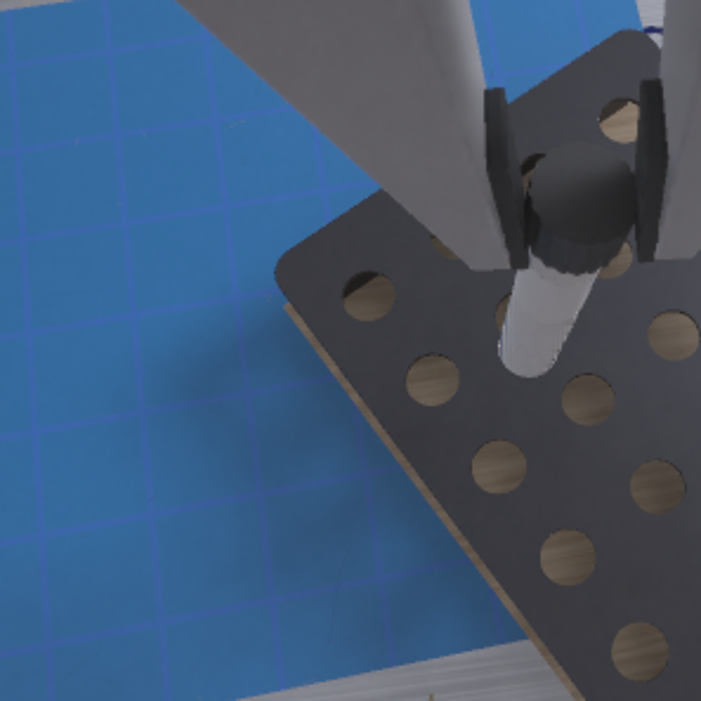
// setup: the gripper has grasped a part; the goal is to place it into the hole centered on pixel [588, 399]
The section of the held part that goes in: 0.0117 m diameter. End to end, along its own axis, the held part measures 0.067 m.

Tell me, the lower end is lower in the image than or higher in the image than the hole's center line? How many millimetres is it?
3.5 mm higher
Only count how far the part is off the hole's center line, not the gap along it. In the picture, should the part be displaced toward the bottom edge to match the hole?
Yes
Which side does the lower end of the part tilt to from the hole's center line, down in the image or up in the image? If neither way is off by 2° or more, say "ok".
ok
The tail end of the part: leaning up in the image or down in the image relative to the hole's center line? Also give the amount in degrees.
1° up
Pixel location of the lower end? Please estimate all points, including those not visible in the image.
[527, 350]
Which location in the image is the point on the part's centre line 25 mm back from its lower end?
[543, 306]
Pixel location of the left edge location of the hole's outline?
[561, 399]
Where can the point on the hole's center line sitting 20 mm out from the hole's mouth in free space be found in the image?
[591, 376]
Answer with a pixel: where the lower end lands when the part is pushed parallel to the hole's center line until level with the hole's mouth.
[531, 383]
